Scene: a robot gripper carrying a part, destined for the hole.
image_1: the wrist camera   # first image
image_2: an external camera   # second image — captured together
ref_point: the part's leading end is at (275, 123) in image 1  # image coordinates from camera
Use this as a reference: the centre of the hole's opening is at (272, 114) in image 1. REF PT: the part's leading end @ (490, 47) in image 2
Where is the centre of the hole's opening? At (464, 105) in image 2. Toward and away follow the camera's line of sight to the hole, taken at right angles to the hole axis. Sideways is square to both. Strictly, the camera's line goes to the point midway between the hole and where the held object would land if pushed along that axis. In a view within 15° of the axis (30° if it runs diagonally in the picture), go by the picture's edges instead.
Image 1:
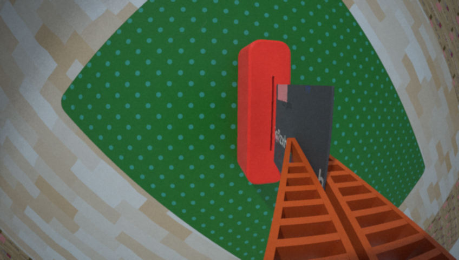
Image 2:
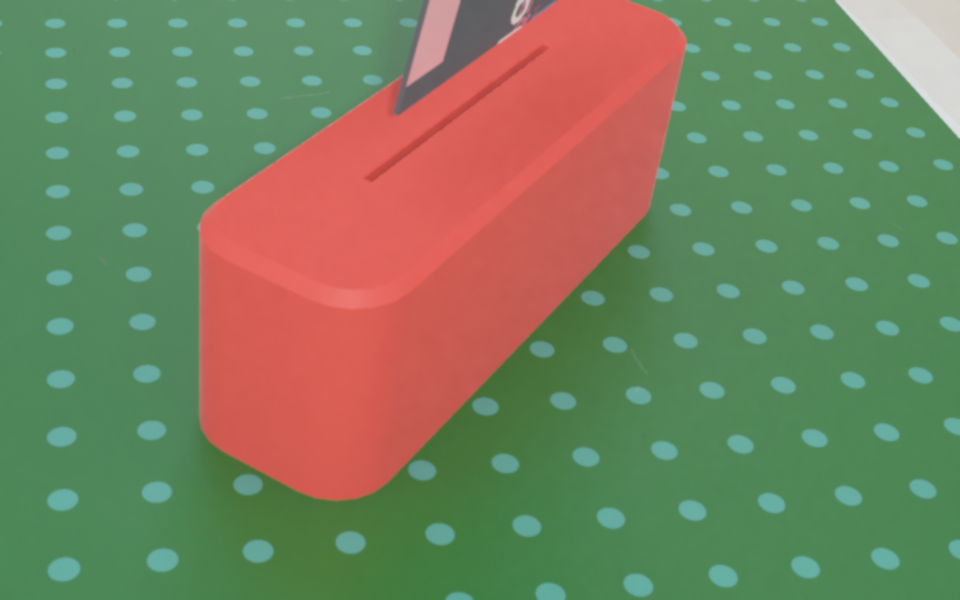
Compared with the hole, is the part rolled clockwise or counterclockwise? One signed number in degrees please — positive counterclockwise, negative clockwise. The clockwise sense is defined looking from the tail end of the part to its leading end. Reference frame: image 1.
0
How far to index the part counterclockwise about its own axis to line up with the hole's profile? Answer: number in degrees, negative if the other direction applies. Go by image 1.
0
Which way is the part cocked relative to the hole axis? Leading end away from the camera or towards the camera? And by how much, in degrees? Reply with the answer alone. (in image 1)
9° away
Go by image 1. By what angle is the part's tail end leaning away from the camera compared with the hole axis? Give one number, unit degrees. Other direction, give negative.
-9
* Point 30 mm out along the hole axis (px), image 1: (289, 121)
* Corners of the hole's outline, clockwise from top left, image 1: (272, 77), (274, 77), (272, 149), (270, 149)
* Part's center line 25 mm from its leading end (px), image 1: (284, 131)
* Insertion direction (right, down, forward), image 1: [-0.18, -0.18, 0.97]
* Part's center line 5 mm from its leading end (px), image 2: (498, 20)
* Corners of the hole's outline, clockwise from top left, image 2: (366, 174), (540, 44), (548, 47), (374, 178)
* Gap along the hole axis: 8 mm
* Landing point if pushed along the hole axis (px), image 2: (483, 93)
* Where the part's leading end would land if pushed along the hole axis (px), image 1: (271, 121)
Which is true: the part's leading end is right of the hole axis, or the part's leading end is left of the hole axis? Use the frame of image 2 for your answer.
Right
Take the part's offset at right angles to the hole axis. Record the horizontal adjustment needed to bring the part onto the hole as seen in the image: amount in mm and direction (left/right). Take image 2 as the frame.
3 mm left
